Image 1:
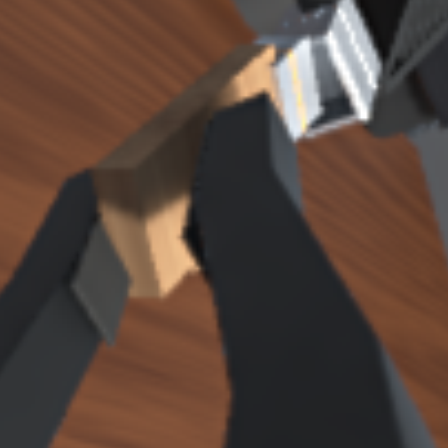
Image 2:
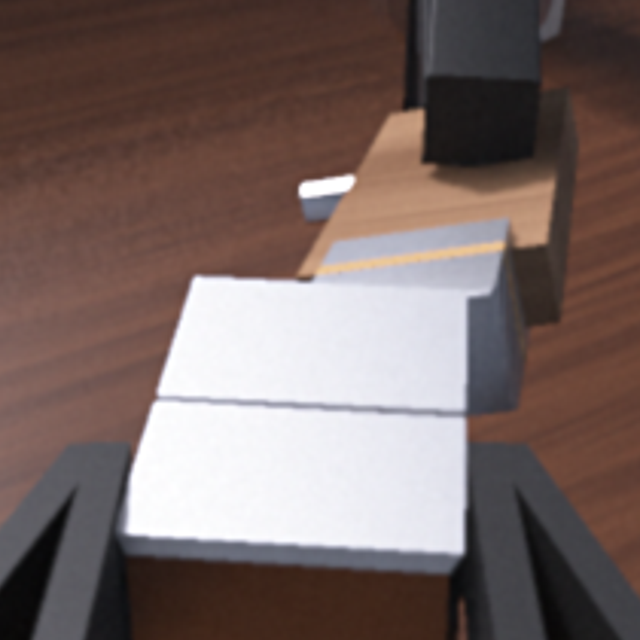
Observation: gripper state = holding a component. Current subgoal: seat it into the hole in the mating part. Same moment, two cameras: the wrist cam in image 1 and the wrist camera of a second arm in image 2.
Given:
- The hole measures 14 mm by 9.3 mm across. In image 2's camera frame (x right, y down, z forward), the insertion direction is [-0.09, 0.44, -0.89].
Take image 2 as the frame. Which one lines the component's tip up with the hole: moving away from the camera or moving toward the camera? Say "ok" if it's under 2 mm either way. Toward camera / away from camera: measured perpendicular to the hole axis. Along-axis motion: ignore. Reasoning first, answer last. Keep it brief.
Image 2: tip at (405, 364), hole at (330, 361)
Image 1: tip at (291, 73), hole at (315, 87)
Let g be the gap along the axis, d the offset away from image 2's camera, and s the offset to the right in image 2
s ≈ 4.8 mm
In image 2 it looks 0.6 mm out along the axis: 0.59 g - 0.81 d + 0.03 s = 0.6
In image 1 it looks -0.8 mm out along the axis: 0.43 g + 0.66 d - 0.62 s = -0.8
Solving: g = 2.8 mm, d = 1.5 mm
Final answer: ok

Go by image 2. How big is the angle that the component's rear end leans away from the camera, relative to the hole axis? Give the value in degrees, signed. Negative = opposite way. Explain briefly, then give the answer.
Tip at (405, 364)
30 mm back along its center line: (454, 217)
If it were straight, that would be at (420, 154)
The difference has a component of 55.0 px away from the camera
At about 10.37 px/mm, that's 55.0 / 10.37 = 5.3 mm
Its rear end leans asin(5.3 / 30) = 10° that way, so its tip points toward the camera
Final answer: 10

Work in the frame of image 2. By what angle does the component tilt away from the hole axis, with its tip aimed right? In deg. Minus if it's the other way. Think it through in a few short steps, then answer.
Tip at (405, 364)
30 mm back along its center line: (454, 217)
If it were straight, that would be at (420, 154)
The difference has a component of 41.2 px right
At about 11.84 px/mm, that's 41.2 / 11.84 = 3.5 mm
Its rear end leans asin(3.5 / 30) = 7° that way, so its tip points left
Final answer: -7

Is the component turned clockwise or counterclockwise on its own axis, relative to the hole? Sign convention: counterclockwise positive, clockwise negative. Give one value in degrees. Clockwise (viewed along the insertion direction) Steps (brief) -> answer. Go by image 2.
Across its tip, its midline runs from (312, 375) to (500, 353)
Matched to the hole, that would run from (310, 354) to (502, 374)
So it's rolled about 14° clockwise
Final answer: -14

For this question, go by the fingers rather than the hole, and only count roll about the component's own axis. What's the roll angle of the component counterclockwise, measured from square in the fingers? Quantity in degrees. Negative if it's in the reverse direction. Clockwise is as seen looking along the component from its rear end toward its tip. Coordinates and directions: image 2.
-17

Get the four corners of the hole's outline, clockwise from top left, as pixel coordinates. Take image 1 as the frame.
(274, 60), (324, 42), (356, 114), (307, 130)

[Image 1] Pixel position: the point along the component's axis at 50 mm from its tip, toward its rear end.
(155, 207)

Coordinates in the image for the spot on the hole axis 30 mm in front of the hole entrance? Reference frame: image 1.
(286, 169)

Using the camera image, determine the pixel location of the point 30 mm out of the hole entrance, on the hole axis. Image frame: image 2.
(363, 146)

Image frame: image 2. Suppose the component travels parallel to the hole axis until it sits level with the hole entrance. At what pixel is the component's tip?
(403, 389)

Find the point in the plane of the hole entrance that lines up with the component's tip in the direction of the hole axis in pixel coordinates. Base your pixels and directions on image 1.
(294, 67)

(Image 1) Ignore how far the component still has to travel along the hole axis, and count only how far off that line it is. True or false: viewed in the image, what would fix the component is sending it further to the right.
True
